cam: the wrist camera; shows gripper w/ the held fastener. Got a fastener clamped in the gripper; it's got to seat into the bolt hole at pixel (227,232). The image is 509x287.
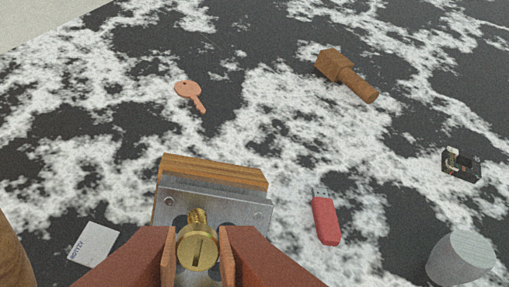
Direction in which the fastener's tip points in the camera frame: [0.04, -0.27, 0.96]
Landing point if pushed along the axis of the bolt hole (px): [197, 216]
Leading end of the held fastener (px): [197, 216]
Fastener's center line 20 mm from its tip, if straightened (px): [197, 238]
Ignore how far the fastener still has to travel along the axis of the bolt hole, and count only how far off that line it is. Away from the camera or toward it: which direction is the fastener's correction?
Away from the camera.
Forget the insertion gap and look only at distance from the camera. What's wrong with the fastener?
Too close to the camera.
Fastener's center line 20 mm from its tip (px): [197, 238]
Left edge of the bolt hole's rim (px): [216, 233]
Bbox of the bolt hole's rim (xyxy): [215, 222, 238, 242]
